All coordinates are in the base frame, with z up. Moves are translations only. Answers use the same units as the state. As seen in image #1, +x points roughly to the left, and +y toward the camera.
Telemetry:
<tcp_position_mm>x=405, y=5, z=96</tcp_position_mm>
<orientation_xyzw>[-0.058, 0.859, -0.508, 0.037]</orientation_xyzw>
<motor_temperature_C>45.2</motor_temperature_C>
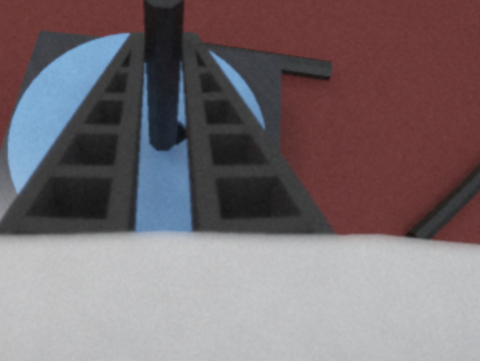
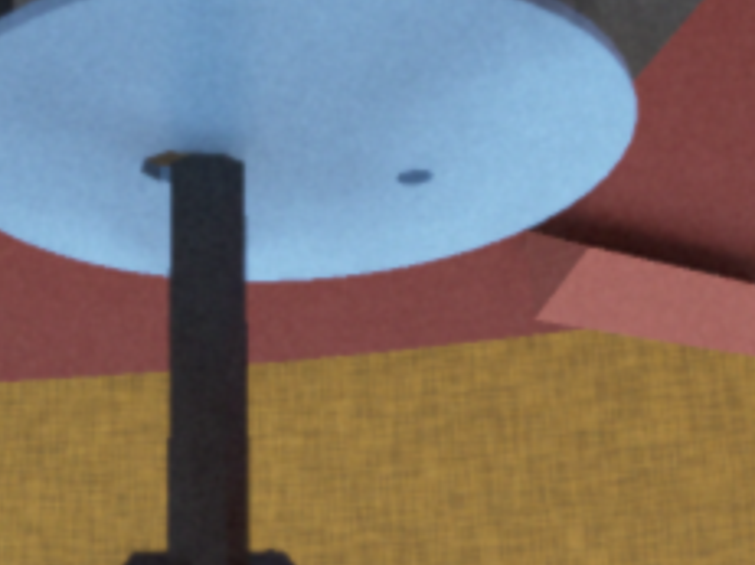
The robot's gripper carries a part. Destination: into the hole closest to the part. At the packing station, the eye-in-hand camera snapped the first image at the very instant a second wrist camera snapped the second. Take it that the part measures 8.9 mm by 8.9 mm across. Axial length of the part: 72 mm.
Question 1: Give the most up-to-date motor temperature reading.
45.2 C
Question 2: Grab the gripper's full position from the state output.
x=405, y=5, z=96
